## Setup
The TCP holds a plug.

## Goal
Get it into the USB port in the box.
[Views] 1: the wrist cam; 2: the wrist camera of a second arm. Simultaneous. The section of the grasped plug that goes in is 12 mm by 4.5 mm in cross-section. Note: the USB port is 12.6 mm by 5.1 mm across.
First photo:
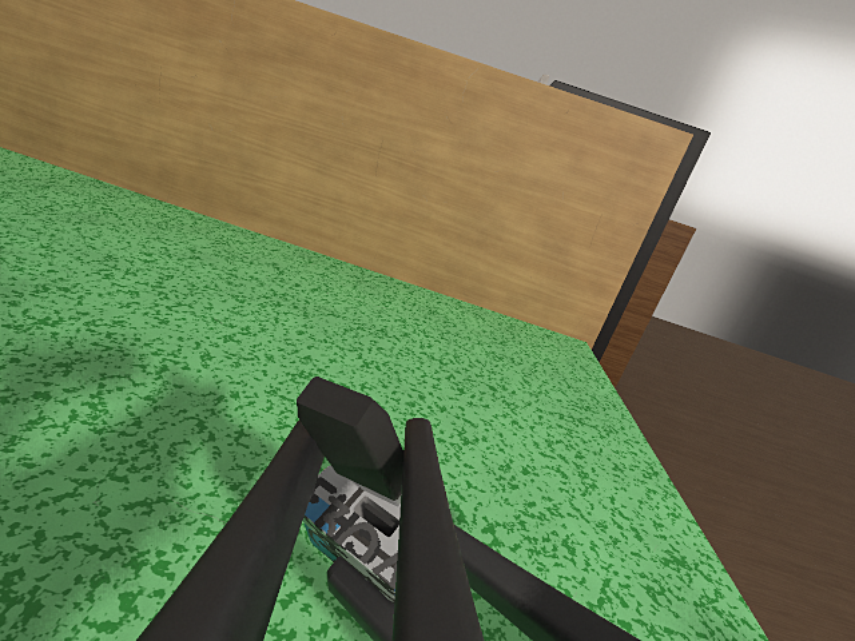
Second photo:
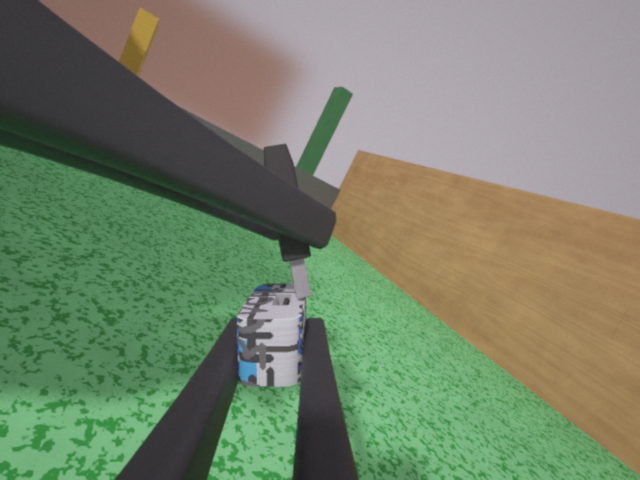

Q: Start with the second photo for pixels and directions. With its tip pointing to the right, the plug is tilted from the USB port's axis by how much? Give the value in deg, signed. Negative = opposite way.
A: +10
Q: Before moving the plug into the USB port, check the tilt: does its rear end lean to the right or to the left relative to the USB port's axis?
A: left
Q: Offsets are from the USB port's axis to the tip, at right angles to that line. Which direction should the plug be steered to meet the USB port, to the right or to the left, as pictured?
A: It should be steered to the left.
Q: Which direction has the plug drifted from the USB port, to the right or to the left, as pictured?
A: It has drifted to the right.
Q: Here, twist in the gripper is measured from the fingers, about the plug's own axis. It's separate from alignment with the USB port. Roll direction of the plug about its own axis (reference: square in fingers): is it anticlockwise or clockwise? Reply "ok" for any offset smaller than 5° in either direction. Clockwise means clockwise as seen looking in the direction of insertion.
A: clockwise
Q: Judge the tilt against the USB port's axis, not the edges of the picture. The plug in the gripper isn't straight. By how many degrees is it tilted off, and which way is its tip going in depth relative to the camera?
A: 4°, tip toward the camera
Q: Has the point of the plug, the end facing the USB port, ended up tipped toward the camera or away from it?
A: Toward the camera
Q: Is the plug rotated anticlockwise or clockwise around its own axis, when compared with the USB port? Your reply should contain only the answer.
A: anticlockwise
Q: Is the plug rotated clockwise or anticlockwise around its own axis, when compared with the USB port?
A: anticlockwise
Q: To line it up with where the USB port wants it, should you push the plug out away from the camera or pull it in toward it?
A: Pull in
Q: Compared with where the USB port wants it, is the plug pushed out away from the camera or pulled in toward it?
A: Pushed out
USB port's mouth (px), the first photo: (376, 515)
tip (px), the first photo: (383, 490)
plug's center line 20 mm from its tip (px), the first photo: (365, 457)
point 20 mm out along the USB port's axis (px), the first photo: (371, 475)
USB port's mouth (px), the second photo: (282, 299)
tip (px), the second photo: (302, 293)
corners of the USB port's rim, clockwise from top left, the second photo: (276, 293), (292, 293), (289, 305), (271, 305)
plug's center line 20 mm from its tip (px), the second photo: (290, 232)
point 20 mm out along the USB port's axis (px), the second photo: (281, 235)
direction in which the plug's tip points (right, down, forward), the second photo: [0.19, 0.98, 0.06]
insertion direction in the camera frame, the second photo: [0.00, 0.99, 0.11]
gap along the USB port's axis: 1 mm
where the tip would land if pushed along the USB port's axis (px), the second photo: (302, 296)
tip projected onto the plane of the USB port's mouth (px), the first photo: (383, 492)
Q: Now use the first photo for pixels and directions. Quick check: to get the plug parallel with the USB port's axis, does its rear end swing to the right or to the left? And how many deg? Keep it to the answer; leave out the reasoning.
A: 10° right
